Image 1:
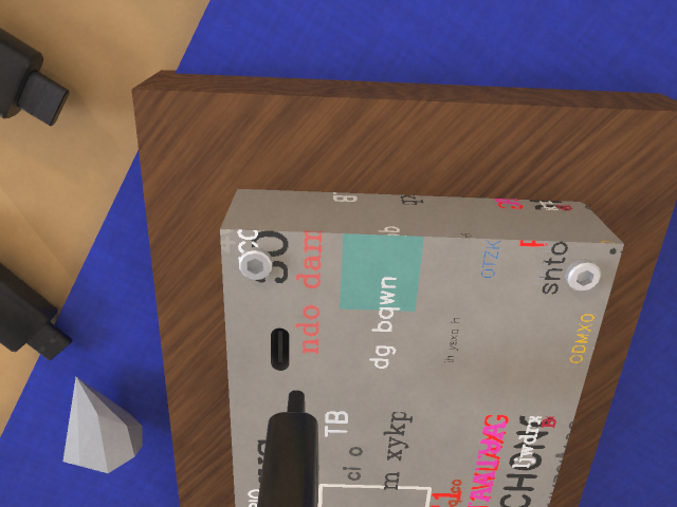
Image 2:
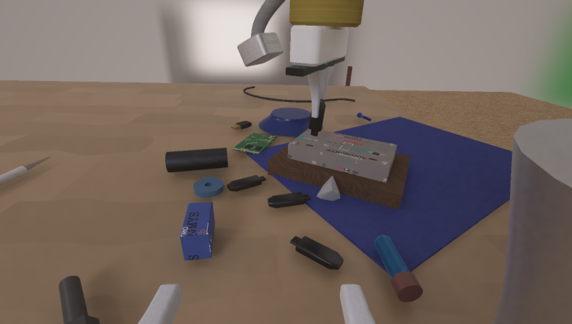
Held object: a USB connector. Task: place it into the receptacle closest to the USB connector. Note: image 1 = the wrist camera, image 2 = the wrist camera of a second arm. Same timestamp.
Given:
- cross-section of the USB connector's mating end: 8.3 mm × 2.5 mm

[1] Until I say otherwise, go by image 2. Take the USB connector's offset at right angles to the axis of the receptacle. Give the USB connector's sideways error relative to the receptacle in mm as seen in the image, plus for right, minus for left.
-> +4.0 mm
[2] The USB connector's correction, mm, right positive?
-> -4.0 mm
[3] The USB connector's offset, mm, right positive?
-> 4.0 mm
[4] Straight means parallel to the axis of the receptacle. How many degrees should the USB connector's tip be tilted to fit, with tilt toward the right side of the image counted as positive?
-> 4°
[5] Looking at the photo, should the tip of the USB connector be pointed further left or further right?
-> It should be pointed further right.
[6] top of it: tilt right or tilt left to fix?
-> left
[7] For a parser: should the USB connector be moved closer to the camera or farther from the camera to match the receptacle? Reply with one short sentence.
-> It should be moved closer to the camera.
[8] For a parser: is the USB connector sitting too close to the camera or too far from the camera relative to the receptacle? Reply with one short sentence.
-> It is too far from the camera.
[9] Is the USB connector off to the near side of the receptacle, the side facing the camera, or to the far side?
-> far
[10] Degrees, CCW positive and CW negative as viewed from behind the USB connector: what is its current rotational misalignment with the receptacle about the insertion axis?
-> 2°
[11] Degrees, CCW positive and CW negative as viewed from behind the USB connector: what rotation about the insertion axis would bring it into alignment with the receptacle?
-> -2°
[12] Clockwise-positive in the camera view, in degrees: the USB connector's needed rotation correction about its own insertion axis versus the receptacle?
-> 2°
